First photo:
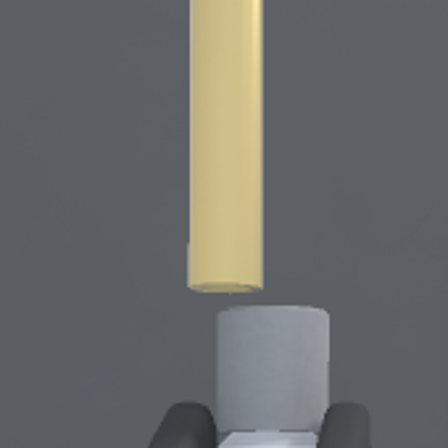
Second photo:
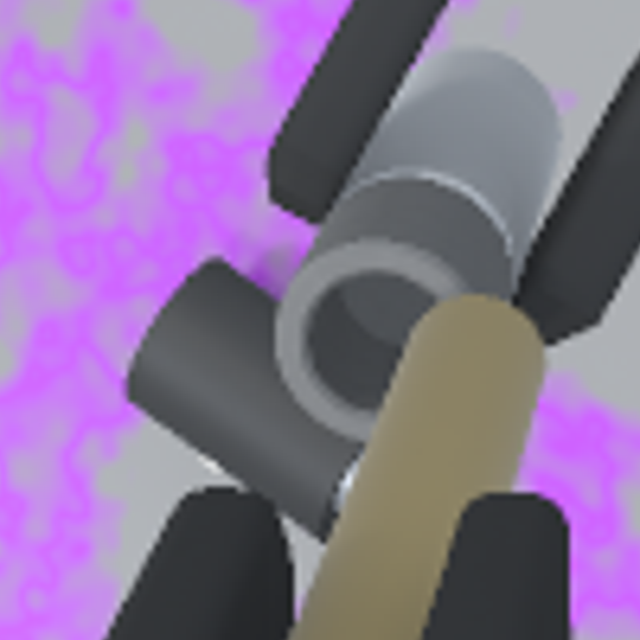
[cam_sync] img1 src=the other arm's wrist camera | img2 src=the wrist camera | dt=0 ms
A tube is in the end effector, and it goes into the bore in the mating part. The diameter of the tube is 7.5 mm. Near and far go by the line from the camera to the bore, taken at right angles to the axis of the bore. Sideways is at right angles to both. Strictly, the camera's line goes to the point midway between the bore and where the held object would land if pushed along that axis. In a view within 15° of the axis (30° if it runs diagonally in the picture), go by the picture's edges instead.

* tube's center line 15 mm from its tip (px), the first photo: [226, 145]
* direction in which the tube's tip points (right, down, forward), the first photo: [0.00, 1.00, -0.05]
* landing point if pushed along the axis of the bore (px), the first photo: [225, 308]
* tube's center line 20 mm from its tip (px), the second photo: [429, 499]
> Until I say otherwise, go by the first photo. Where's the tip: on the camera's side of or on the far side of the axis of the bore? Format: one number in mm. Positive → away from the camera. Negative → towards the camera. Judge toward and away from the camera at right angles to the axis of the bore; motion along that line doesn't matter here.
-2
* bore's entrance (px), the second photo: [381, 346]
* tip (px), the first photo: [225, 288]
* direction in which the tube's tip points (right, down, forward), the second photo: [0.00, -0.38, 0.92]
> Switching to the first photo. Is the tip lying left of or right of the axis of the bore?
left
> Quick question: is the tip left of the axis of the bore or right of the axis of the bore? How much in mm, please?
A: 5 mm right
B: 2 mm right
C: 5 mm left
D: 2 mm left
C
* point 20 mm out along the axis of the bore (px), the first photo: [274, 123]
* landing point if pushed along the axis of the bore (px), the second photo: [480, 349]
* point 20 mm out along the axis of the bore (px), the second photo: [324, 477]
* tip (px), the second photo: [476, 361]
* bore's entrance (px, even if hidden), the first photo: [273, 311]
